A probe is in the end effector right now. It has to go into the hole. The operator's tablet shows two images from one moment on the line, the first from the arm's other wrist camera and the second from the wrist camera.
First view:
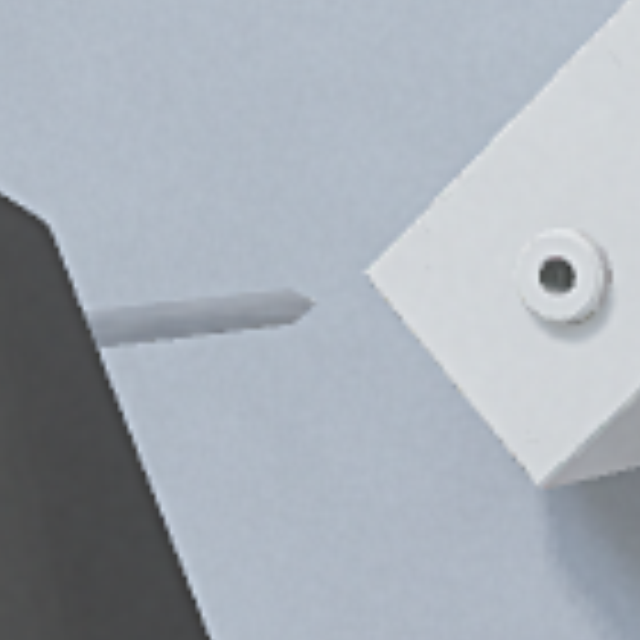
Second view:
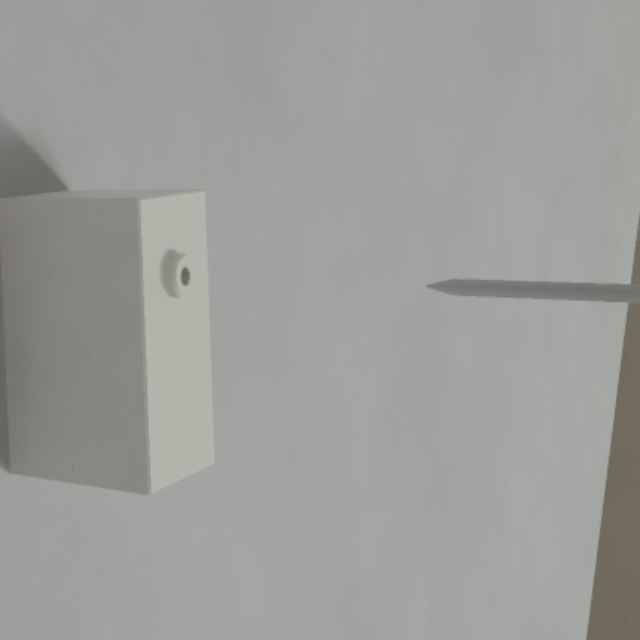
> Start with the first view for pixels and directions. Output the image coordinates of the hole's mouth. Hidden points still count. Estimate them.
x=556, y=277
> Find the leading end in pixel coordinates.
x=314, y=303
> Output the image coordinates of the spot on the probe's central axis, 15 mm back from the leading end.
x=181, y=319
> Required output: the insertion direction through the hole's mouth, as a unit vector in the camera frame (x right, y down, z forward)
[0.59, -0.05, 0.81]
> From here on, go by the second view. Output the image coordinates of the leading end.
x=426, y=286
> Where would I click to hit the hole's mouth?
x=185, y=276
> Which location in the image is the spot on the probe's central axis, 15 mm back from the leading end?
x=555, y=290
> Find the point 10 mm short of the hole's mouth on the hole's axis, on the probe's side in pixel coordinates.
x=251, y=278
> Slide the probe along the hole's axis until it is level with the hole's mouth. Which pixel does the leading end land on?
x=186, y=277
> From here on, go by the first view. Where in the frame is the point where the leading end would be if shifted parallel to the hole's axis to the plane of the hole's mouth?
x=557, y=274
